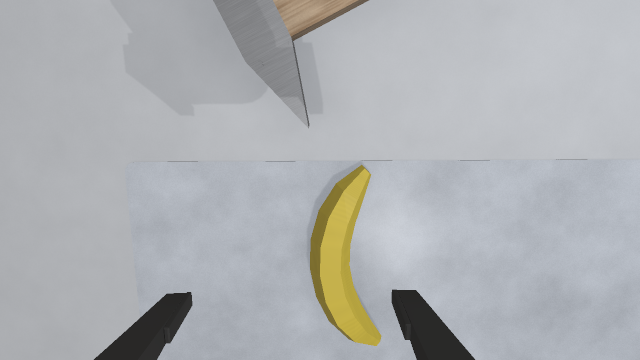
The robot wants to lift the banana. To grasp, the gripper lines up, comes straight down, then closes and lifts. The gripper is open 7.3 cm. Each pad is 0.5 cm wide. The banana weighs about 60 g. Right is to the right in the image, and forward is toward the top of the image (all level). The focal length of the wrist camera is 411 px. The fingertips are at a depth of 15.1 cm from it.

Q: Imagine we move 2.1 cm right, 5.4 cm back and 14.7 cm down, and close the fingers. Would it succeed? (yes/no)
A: yes

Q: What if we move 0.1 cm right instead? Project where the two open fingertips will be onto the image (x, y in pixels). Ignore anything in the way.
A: [194, 298] and [393, 295]

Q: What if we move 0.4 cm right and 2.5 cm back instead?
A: [208, 359] and [400, 356]

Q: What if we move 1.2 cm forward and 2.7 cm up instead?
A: [162, 306] and [408, 303]

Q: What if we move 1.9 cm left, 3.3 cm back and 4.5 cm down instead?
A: [184, 316] and [333, 314]
